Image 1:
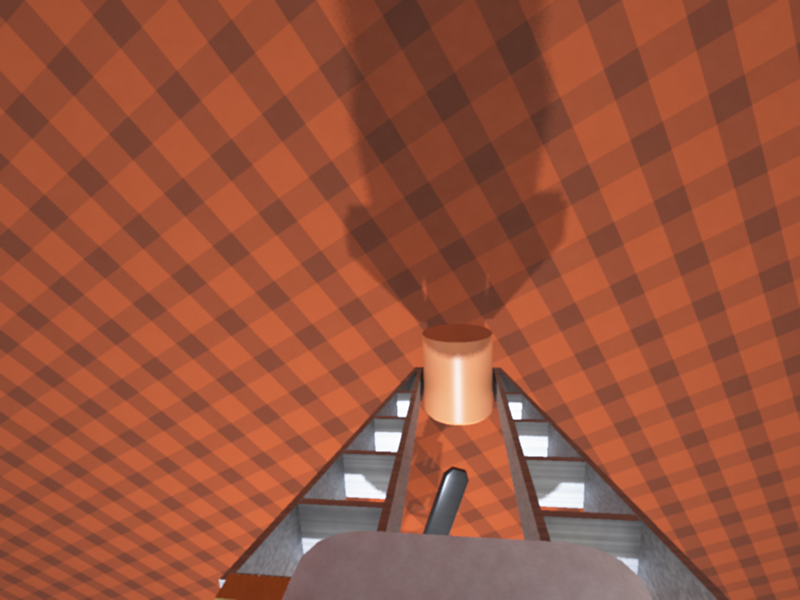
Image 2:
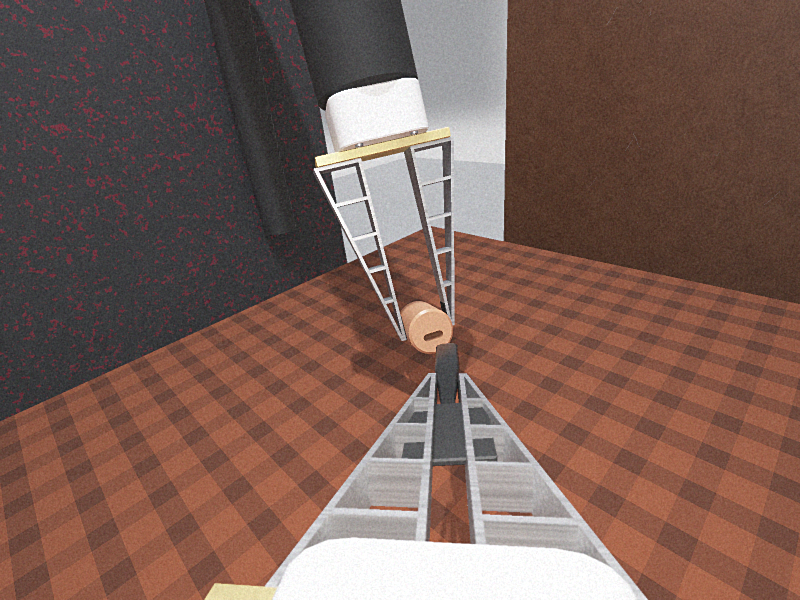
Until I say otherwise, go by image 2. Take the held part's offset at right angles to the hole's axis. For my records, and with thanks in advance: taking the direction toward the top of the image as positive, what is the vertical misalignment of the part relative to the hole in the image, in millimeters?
+1 mm
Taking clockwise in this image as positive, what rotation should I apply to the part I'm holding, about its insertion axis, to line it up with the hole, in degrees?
-7°
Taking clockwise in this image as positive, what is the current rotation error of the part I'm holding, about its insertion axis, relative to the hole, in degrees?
+7°
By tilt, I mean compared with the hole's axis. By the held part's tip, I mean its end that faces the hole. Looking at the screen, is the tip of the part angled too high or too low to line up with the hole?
Too high
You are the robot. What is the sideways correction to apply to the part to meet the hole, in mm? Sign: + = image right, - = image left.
+1 mm
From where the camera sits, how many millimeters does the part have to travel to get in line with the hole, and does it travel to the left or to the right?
1 mm, to the right
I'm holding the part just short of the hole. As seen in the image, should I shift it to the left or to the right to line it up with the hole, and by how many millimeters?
To the right, 1 mm
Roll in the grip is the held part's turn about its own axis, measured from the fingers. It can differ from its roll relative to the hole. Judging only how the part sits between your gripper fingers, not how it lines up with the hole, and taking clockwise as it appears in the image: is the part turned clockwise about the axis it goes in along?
No
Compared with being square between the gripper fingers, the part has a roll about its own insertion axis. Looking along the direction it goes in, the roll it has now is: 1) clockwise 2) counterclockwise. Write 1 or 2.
2
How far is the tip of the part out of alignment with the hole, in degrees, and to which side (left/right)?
18 degrees, right
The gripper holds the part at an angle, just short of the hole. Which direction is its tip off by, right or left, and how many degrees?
Right, 18 degrees
